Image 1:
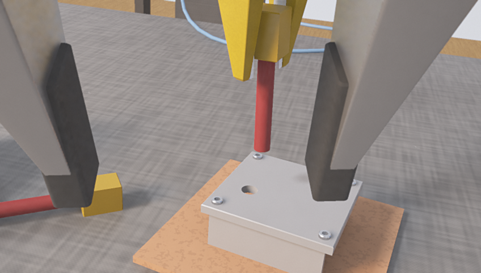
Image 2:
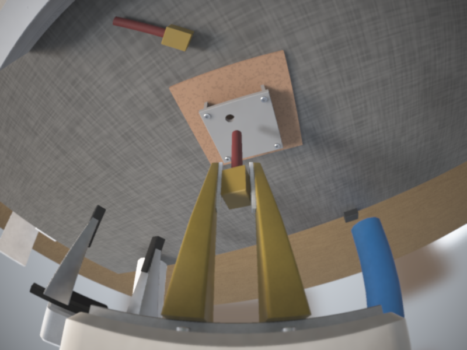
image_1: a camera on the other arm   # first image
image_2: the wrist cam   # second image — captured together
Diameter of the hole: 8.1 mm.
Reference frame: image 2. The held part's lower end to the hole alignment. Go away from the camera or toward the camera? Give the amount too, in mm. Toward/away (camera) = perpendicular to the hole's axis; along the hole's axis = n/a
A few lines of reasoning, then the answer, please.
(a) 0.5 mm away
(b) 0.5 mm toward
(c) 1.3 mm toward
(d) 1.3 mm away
Image 2: tip at (236, 134), hole at (230, 118)
Image 1: tip at (261, 148), hole at (249, 189)
Let g be the gap along the axis, d the offset away from image 2's camera, and s the offset to the right in image 2
s ≈ 5.0 mm
In image 2 it looks 12.5 mm out along the axis: 0.53 g + 0.85 d - 0.02 s = 12.5
In image 1 it looks 19.9 mm out along the axis: 0.84 g - 0.32 d + 0.43 s = 19.9
Solving: g = 21.6 mm, d = 1.3 mm
=> c
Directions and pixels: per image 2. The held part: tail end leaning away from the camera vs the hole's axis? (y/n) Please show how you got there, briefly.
If it were straight, the held part would be seen about 36° from end-on
It's seen about 35° from end-on
Its tail end leans 36 - 35 = 1° toward the camera, so its tip points away from the camera
=> No
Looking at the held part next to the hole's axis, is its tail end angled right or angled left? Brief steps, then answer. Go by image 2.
Tip at (236, 134)
50 mm back along its center line: (237, 180)
If it were straight, that would be at (239, 181)
The difference has a component of 2.7 px left
At about 1.61 px/mm, that's 2.7 / 1.61 = 1.7 mm
Its tail end leans asin(1.7 / 50) = 2° that way, so its tip points right
=> Left
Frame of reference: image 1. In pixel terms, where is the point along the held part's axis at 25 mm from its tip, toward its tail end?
(264, 99)
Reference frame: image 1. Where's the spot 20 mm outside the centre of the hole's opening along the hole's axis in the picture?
(252, 153)
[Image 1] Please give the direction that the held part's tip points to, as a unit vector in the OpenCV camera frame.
[-0.03, 0.89, 0.46]
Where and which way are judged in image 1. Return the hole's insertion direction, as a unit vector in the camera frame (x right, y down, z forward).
[-0.07, 0.89, 0.45]
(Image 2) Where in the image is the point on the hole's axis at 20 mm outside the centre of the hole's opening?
(230, 131)
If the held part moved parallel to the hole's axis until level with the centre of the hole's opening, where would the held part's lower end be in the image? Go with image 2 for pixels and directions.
(235, 119)
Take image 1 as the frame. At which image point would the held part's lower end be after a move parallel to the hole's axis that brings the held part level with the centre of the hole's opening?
(258, 187)
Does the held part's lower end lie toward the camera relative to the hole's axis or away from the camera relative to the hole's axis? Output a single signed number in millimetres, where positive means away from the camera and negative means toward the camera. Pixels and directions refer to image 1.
3.2
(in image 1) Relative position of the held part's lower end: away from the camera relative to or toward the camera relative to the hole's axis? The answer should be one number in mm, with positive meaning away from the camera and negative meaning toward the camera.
3.2
